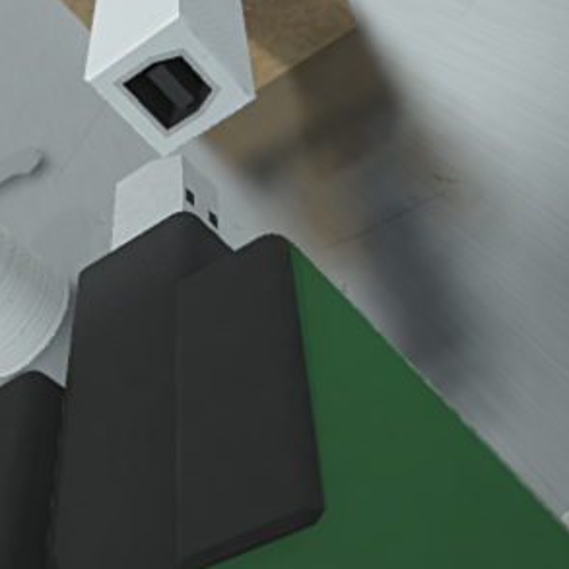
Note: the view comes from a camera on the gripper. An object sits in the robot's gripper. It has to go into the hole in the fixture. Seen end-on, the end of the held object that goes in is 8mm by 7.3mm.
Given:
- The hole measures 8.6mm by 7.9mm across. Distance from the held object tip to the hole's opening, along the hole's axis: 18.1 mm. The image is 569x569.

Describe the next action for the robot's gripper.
It's lined up and straight, so push it straight in.
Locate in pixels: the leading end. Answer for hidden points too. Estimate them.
[170, 188]
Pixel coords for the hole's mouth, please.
[170, 90]
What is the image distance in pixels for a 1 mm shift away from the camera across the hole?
7.2
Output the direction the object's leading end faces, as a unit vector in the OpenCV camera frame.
[0.00, -0.60, 0.80]
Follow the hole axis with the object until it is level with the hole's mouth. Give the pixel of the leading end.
[170, 90]
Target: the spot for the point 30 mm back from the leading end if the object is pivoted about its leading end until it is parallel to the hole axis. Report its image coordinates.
[171, 457]
